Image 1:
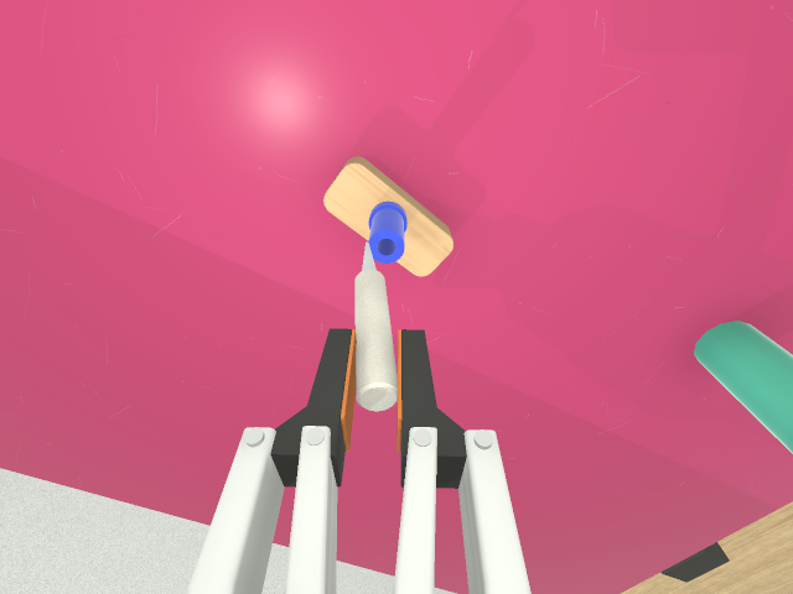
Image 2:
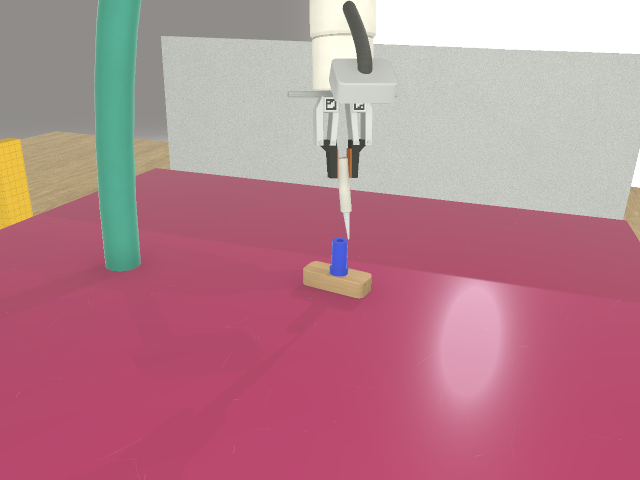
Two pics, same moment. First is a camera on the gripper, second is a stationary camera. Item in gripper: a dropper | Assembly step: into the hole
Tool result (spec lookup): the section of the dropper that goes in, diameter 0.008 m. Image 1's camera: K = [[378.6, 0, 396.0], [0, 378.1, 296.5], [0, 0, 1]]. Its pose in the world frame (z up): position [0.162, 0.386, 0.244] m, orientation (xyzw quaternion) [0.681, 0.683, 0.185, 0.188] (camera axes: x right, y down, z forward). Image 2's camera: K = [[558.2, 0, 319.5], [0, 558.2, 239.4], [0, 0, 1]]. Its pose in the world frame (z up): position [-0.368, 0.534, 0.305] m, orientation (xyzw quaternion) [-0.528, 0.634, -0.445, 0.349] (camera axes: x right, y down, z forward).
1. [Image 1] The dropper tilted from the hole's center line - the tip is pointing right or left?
Left
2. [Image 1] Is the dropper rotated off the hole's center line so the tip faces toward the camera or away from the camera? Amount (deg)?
5.0 deg toward
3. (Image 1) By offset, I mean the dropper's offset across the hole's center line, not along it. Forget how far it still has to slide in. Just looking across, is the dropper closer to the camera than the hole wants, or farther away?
closer
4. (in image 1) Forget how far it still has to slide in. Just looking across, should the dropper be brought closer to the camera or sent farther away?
farther away
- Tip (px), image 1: x=367, y=243
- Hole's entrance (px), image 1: x=386, y=247
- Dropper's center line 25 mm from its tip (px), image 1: x=369, y=269
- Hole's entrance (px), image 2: x=340, y=240
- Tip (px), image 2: x=348, y=239
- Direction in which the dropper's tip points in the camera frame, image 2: [0.09, 0.95, 0.28]
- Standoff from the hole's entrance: 2.5 mm
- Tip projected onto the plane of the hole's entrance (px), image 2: x=348, y=241
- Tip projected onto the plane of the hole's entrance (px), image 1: x=367, y=241
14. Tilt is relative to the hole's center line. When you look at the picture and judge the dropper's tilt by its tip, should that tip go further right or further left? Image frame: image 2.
The tip should go further left.
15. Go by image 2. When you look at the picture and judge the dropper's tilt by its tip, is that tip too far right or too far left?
The tip is too far right.
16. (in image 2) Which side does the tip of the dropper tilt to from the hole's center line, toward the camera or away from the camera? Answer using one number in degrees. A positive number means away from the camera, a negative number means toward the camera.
-4.2
